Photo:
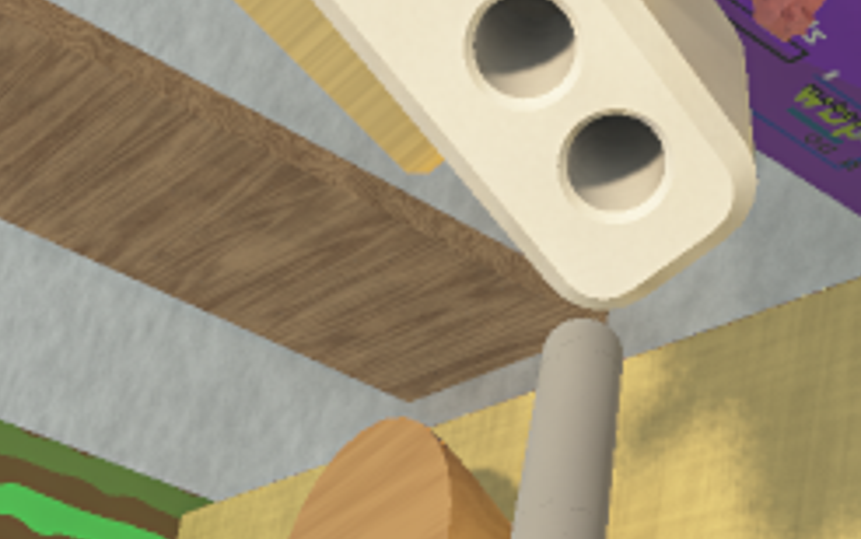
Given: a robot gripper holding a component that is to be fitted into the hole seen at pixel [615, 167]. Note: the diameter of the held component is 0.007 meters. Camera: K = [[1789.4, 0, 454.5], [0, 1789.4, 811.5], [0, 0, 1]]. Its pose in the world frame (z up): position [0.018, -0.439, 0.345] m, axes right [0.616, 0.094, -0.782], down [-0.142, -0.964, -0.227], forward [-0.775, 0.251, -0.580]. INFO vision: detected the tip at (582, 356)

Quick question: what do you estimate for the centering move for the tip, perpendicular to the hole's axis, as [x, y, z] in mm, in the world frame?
[6.4, 4.6, 3.1]

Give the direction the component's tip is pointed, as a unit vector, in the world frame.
[-0.43, 0.82, -0.38]

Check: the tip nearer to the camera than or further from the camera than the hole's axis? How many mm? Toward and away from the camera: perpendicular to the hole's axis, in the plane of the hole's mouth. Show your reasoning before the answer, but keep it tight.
Tip at (582, 356), hole at (615, 167)
Gap along the axis ≈ 21.3 mm
Pushed straight in, it lands at (590, 251)
Its miss has a component of 84.9 px further from the camera
Scale that way ≈ 10.33 px/mm
Offset = 84.9 / 10.33 = 8.2 mm
=> Further, 8.2 mm

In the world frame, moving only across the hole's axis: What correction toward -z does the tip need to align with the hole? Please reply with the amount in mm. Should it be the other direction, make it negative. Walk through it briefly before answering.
Move to the right ≈ 1.9 mm, along [0.65, 0.02, -0.76]
Move further from the camera ≈ -8.2 mm, along [-0.62, -0.55, -0.55]
z: 1.9 × -0.76 + -8.2 × -0.55 = 3.1 mm
=> -3.1

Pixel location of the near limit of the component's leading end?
(585, 318)

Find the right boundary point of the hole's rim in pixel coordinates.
(665, 169)

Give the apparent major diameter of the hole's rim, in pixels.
100 px

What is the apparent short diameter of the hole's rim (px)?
97 px

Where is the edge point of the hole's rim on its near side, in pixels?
(618, 117)

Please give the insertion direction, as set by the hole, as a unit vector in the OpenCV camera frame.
[0.09, -0.66, 0.75]

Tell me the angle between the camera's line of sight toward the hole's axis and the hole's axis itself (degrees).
22°

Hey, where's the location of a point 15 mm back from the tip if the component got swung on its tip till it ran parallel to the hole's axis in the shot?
(576, 444)
